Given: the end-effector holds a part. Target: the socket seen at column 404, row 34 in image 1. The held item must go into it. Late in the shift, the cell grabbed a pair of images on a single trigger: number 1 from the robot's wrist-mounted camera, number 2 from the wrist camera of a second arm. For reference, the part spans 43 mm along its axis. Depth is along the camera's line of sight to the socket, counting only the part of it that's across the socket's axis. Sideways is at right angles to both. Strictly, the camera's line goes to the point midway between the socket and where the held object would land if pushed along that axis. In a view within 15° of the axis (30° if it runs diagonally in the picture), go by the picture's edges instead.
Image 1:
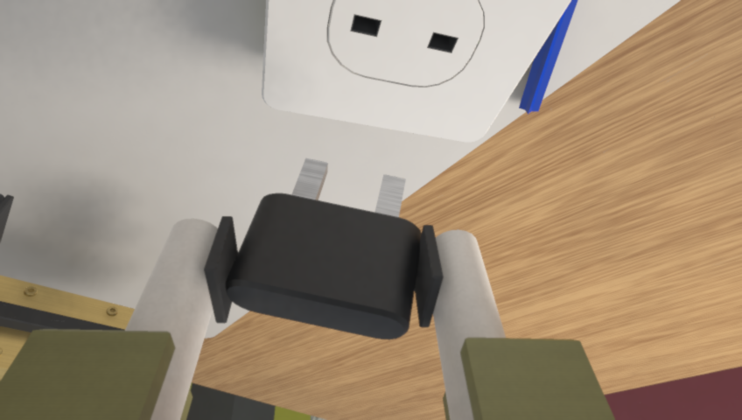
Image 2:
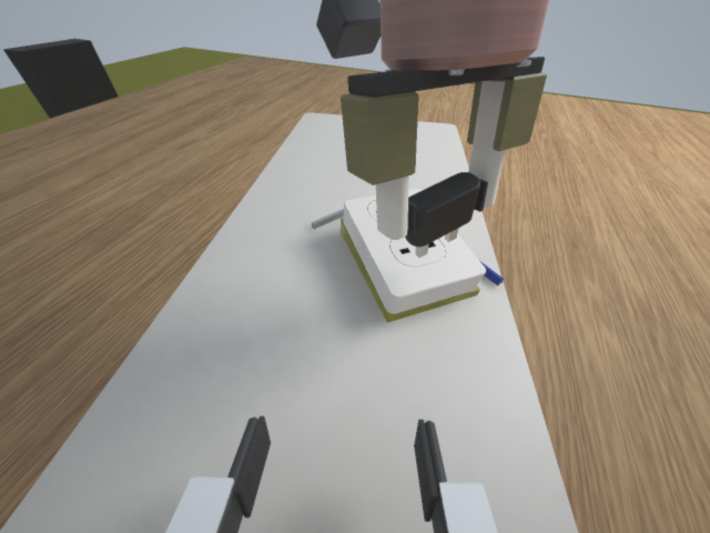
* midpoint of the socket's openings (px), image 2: [417, 247]

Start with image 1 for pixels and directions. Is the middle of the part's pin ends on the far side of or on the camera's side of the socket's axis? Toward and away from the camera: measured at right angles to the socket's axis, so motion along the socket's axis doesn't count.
far side

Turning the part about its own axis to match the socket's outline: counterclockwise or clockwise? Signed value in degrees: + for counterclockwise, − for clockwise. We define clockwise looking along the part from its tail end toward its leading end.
-8

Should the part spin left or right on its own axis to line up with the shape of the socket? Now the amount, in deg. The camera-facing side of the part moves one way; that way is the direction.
right, 8°
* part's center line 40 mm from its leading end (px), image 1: [318, 301]
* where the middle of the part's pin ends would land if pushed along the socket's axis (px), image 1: [357, 99]
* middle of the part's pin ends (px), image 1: [355, 171]
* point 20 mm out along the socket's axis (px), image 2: [424, 228]

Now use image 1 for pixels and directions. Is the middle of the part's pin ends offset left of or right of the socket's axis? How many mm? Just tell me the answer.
left, 15 mm

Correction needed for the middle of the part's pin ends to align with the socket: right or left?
right
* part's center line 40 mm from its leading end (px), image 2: [442, 195]

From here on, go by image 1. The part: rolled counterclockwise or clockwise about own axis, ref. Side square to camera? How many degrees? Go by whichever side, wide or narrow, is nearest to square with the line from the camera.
counterclockwise, 7°

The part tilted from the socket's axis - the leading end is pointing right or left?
right

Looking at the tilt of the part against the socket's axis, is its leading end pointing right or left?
right
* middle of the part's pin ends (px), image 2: [436, 246]
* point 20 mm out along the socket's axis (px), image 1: [408, 83]
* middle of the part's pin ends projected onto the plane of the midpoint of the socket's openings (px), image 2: [425, 276]

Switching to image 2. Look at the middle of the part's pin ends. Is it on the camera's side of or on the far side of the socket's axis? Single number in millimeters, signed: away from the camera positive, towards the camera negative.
-25

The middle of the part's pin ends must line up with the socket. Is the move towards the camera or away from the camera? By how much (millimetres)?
away, 25 mm

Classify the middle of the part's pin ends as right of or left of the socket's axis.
right
